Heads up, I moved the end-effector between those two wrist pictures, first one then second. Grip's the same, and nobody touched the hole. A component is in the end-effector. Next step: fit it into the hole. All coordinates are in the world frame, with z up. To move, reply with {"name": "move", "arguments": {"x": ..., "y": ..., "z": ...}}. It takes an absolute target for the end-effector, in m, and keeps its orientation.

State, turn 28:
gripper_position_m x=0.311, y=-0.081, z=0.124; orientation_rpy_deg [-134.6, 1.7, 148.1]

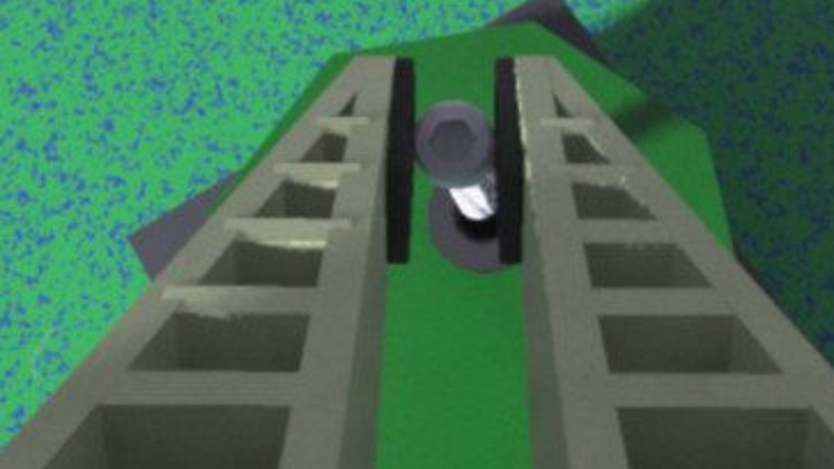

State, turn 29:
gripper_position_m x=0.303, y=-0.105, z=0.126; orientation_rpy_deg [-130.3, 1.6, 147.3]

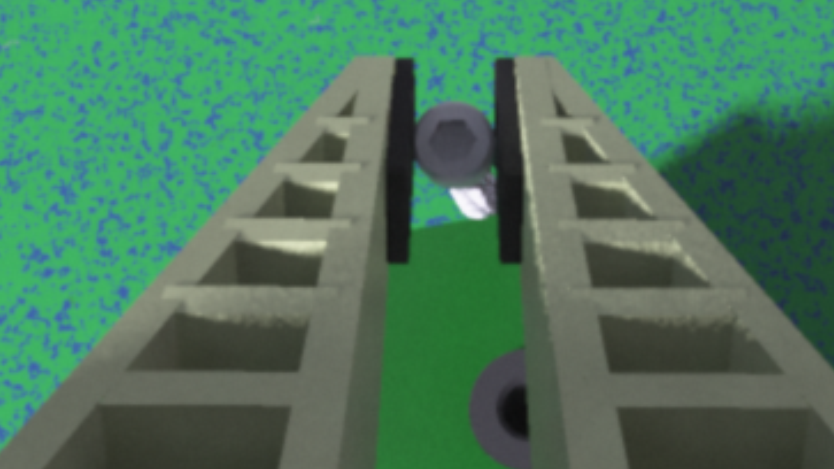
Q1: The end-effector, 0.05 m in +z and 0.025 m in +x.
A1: {"name": "move", "arguments": {"x": 0.328, "y": -0.105, "z": 0.176}}
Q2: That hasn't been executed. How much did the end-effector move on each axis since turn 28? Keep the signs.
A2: x=-0.008, y=-0.024, z=0.002
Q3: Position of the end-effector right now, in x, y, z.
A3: x=0.303, y=-0.105, z=0.126
